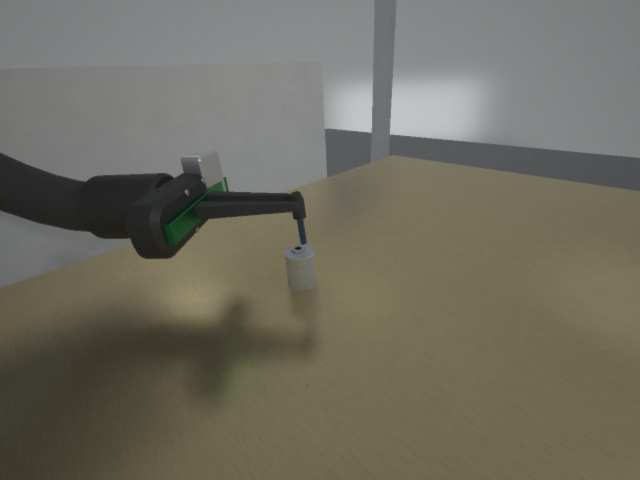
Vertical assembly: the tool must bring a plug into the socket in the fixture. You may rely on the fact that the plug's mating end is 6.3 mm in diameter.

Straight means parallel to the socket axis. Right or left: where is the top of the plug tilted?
left
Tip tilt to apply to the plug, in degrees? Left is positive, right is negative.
+3°
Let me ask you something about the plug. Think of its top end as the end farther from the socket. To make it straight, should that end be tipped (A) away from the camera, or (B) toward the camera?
A
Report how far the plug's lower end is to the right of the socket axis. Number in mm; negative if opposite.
6.0
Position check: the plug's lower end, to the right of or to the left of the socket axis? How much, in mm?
Right, 6.0 mm
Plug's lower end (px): x=303, y=243
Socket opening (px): x=298, y=248
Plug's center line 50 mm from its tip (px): x=296, y=197
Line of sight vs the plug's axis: 57°
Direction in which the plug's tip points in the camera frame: [0.10, 0.84, 0.54]
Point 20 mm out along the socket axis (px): x=296, y=230
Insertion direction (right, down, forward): [0.06, 0.88, 0.47]
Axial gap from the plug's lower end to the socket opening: 4.9 mm
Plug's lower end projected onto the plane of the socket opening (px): x=304, y=248
